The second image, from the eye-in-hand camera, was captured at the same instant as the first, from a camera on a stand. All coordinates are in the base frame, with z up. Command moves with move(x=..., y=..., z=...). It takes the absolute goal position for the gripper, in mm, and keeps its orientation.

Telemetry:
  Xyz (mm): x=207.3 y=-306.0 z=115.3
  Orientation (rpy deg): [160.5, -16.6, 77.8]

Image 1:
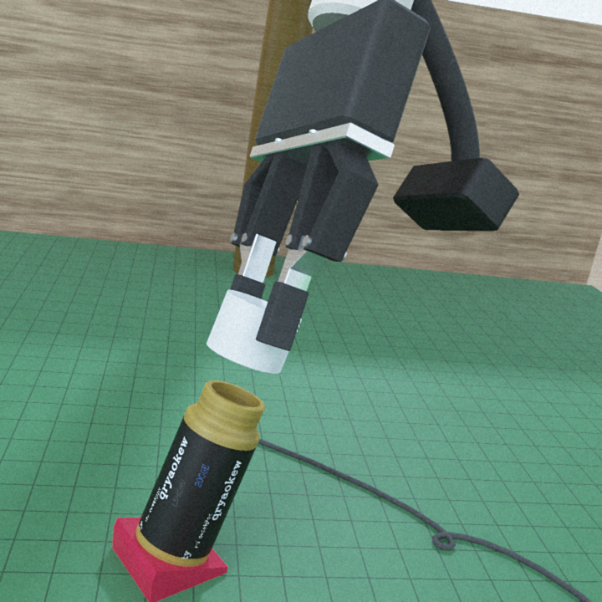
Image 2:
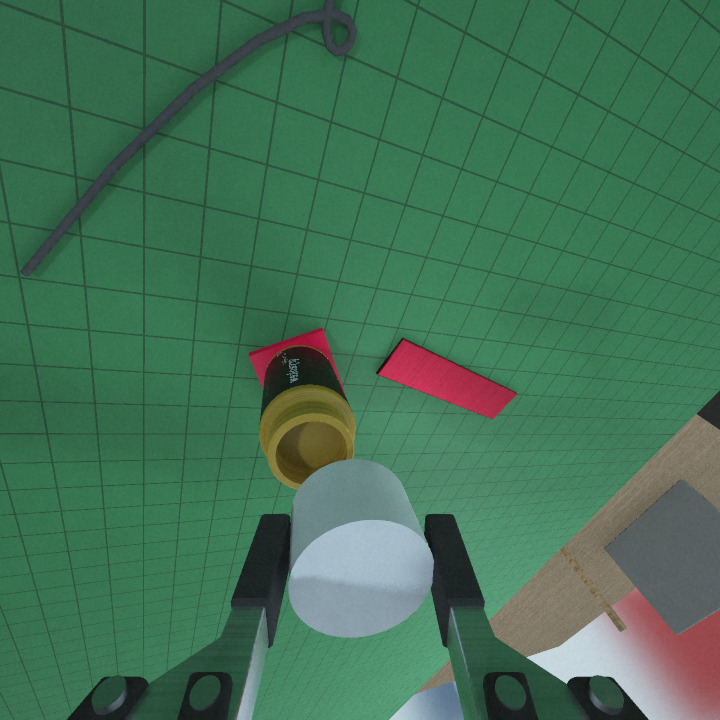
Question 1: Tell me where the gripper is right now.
x=207.3 y=-306.0 z=115.3
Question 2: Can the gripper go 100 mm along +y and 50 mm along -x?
move(x=157.3, y=-206.0, z=115.3)
